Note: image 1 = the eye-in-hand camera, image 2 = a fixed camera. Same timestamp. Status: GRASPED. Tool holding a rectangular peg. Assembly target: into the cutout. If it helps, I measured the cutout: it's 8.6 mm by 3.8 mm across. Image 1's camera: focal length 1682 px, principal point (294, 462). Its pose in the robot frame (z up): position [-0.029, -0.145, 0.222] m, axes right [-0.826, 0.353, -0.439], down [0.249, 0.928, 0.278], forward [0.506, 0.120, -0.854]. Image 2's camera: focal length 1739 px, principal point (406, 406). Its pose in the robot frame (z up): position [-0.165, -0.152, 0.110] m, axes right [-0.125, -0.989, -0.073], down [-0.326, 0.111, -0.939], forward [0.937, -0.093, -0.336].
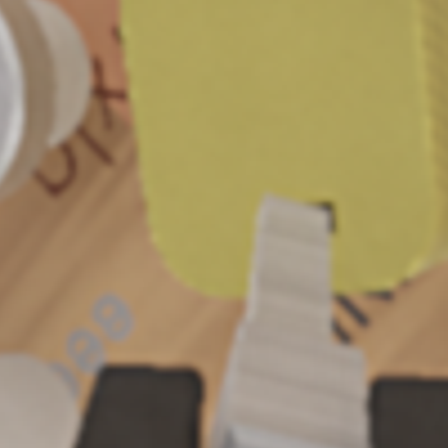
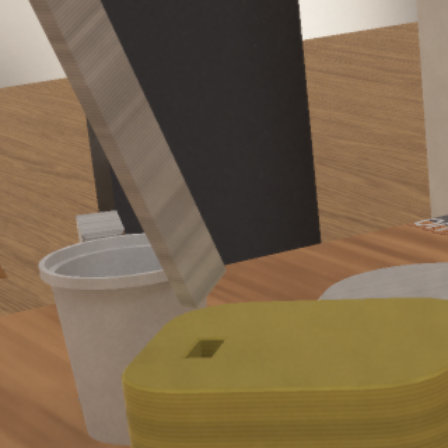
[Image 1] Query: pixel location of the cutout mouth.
(301, 219)
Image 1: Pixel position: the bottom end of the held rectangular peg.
(293, 212)
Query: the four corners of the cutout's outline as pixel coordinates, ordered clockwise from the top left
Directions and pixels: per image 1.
(268, 206), (331, 202), (335, 233), (271, 237)
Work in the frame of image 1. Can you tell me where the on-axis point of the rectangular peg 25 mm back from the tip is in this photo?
(290, 279)
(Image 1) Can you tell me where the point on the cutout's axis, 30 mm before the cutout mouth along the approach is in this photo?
(178, 263)
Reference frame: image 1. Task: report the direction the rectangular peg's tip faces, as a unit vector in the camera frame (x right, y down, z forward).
[0.01, -0.41, 0.91]
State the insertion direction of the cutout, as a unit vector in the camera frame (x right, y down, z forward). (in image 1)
[0.44, -0.28, 0.85]
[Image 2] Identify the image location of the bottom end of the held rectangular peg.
(204, 289)
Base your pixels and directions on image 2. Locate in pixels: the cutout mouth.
(204, 347)
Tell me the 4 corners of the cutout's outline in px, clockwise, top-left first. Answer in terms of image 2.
(199, 338), (225, 337), (210, 356), (183, 357)
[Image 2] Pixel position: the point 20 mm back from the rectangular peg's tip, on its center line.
(148, 172)
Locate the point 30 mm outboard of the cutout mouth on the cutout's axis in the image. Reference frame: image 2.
(179, 131)
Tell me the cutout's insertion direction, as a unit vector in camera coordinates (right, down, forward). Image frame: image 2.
[0.07, 0.94, 0.34]
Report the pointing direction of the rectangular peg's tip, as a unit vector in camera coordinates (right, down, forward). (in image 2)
[0.28, 0.70, 0.66]
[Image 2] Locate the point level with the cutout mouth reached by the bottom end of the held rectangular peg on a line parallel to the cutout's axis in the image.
(212, 355)
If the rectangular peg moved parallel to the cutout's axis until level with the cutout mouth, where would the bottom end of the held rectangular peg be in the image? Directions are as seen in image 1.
(327, 200)
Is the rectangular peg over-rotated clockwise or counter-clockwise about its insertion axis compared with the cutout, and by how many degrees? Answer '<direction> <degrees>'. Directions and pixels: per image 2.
clockwise 24
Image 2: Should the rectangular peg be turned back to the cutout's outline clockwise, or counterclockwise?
counterclockwise
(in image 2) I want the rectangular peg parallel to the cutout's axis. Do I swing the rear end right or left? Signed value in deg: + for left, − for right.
-16
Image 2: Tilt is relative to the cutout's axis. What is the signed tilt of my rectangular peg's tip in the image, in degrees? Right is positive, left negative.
16°
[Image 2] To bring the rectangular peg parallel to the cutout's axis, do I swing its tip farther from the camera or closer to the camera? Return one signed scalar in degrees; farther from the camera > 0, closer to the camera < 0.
-21
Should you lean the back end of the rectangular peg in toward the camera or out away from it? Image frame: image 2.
away
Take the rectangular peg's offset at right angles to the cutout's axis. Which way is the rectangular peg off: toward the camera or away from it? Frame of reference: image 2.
Toward the camera, 4.2 mm.
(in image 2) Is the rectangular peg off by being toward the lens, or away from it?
Toward the lens, 4.2 mm.
